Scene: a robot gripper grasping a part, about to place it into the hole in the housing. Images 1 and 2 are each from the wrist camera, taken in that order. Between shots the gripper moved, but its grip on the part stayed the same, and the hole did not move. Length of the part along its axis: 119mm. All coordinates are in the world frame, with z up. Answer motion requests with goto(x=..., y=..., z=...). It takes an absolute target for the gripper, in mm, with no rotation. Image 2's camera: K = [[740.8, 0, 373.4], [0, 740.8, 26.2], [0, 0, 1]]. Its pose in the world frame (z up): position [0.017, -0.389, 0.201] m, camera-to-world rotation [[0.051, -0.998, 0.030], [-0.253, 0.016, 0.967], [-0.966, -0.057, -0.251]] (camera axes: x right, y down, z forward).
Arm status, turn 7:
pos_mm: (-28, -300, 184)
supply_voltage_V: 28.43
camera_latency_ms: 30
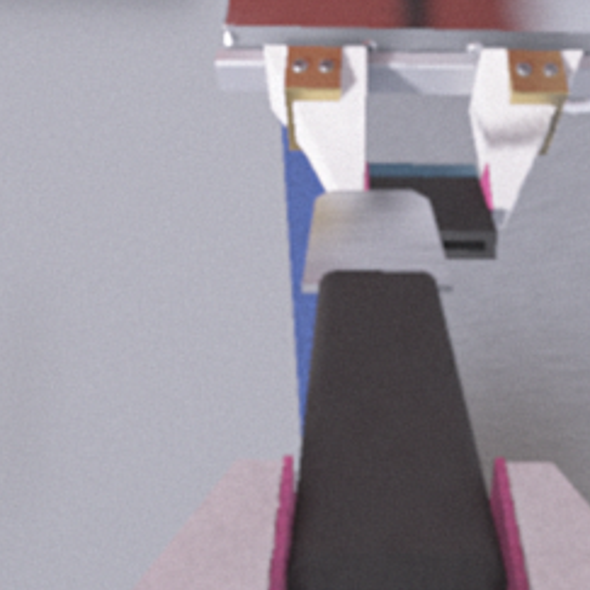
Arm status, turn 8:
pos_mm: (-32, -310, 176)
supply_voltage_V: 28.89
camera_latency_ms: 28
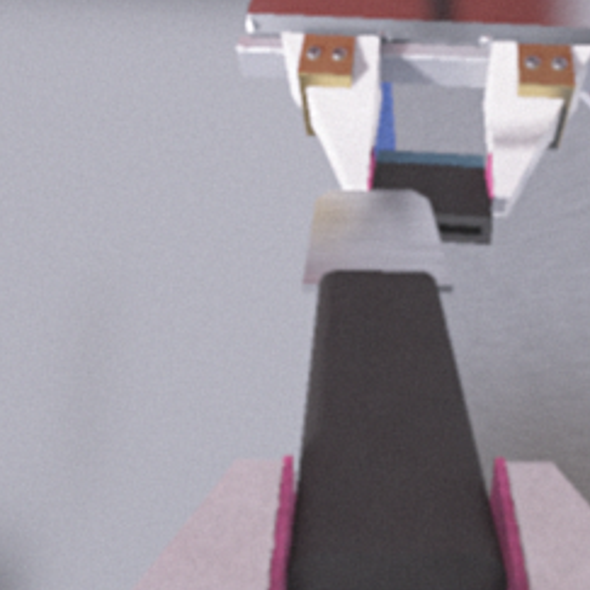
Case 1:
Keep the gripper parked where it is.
goto(x=-32, y=-310, z=176)

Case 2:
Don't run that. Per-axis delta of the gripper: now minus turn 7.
(-4, -10, -8)
